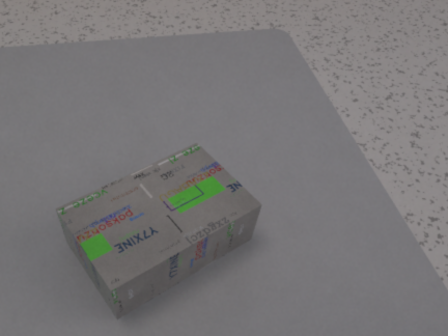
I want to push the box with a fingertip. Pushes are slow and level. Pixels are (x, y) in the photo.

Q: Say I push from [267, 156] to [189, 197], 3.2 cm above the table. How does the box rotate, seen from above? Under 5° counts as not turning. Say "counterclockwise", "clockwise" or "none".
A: none
